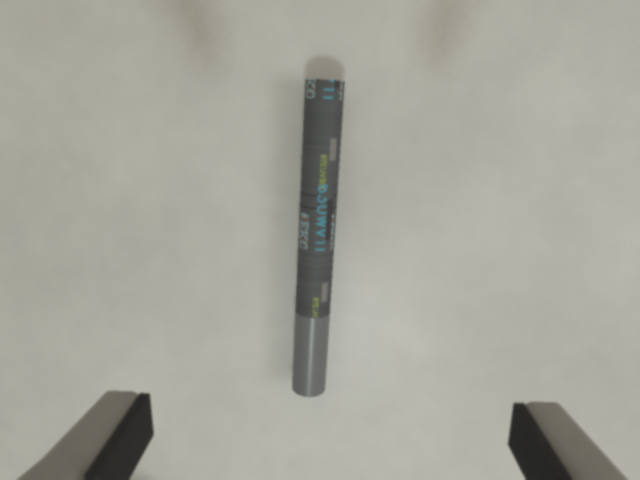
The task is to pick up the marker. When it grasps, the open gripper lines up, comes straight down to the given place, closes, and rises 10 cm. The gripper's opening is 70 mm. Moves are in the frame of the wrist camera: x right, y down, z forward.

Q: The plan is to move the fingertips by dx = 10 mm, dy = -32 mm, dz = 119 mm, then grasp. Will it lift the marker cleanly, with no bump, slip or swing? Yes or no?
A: Yes

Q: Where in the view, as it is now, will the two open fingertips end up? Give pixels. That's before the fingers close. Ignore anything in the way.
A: (268, 244) and (426, 247)

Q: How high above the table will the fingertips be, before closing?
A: 5 mm

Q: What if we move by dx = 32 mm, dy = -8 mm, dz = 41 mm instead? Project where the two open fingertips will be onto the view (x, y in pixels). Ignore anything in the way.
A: (316, 332) and (567, 337)

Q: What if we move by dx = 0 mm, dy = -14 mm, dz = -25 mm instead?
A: (93, 376) and (579, 389)

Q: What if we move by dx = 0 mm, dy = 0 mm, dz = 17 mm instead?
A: (178, 386) and (479, 394)

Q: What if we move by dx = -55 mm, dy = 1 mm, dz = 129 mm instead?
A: (132, 315) and (281, 319)
